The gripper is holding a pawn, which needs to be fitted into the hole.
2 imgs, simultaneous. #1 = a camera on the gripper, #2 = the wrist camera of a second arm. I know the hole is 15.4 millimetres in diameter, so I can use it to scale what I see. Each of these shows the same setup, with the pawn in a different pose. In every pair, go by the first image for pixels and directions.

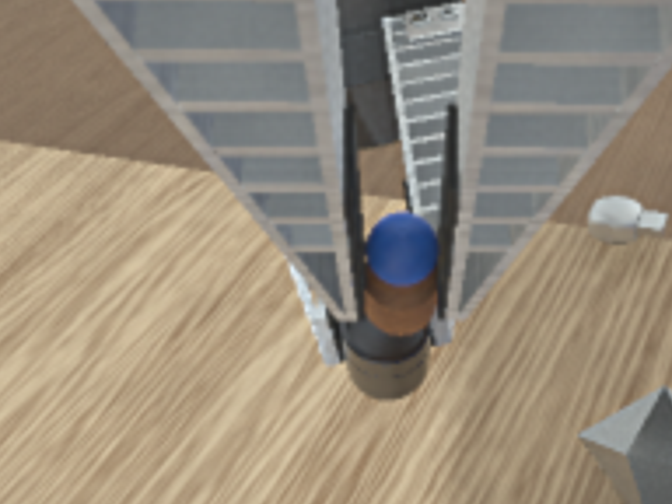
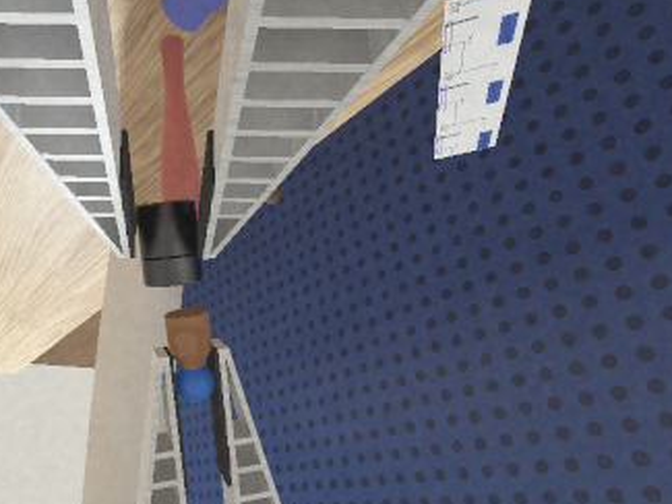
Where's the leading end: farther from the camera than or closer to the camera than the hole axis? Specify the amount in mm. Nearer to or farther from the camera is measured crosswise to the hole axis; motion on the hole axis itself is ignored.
closer, 0.3 mm
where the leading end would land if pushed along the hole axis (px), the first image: x=400, y=321
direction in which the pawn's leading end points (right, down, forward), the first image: [-0.05, 0.34, 0.94]

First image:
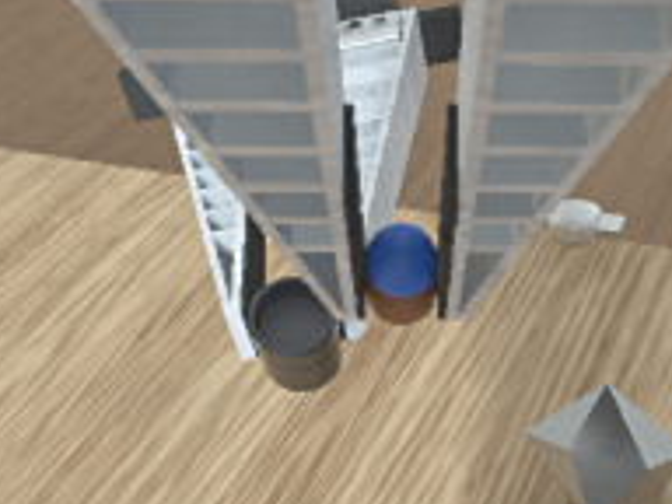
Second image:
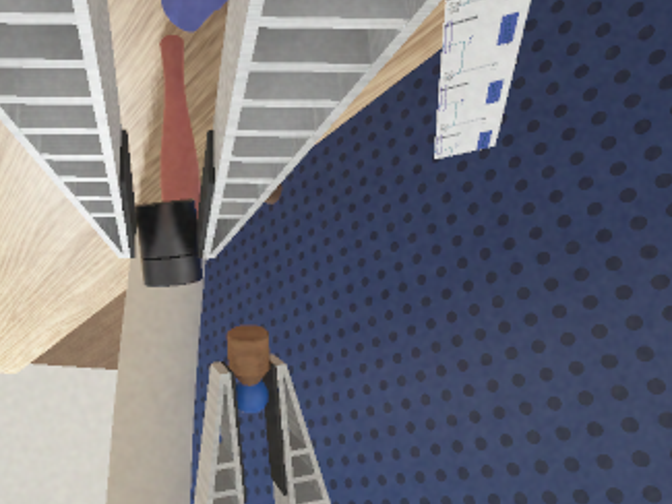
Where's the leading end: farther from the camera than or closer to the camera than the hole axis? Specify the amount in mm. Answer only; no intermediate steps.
closer, 6.5 mm
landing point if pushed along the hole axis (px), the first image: x=401, y=329
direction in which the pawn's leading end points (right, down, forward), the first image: [-0.04, 0.16, 0.99]

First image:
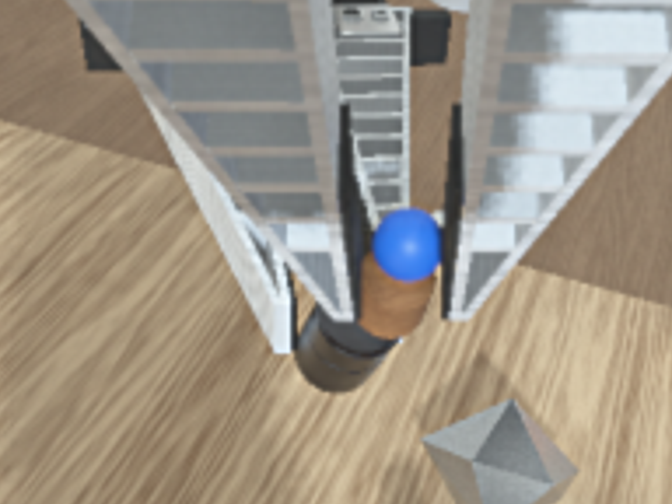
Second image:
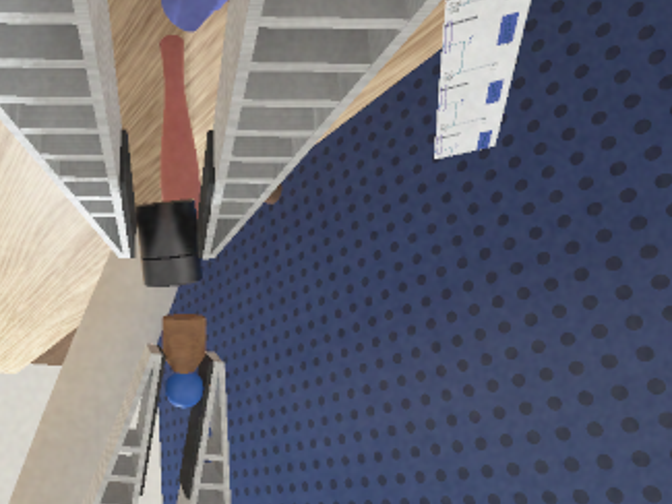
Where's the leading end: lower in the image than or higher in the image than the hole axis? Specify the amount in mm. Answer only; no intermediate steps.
lower, 2.6 mm
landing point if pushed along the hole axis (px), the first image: x=373, y=328
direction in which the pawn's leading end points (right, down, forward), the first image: [-0.19, 0.41, 0.89]
